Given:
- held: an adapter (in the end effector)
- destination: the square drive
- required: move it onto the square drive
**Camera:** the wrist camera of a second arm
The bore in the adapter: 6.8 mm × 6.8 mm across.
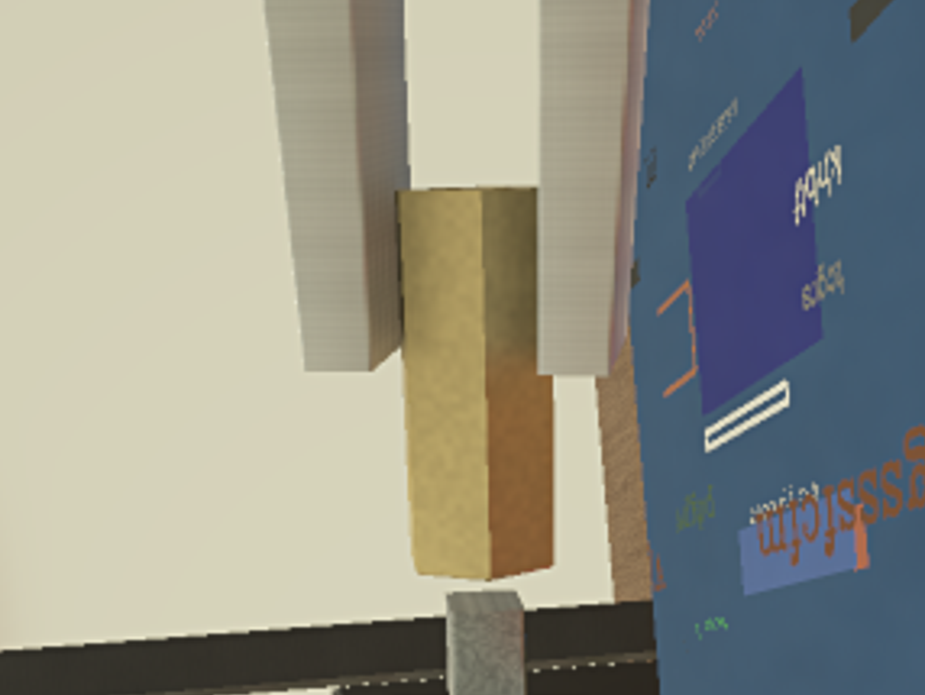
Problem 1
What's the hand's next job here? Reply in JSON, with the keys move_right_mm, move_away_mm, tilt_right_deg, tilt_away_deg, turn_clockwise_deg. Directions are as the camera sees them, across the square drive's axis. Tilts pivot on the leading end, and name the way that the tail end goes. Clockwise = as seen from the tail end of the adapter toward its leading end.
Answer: {"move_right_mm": 0.1, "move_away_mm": 0.1, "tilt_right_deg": 0, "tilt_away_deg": 0, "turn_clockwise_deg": 0}
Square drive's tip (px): (484, 600)
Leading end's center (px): (481, 561)
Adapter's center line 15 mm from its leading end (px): (476, 383)
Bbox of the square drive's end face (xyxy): [444, 588, 525, 613]
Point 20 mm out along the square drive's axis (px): (477, 365)

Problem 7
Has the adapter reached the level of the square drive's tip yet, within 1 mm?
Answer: No
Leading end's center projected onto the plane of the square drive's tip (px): (482, 601)
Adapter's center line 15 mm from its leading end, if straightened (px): (476, 383)
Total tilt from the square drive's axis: 0 deg
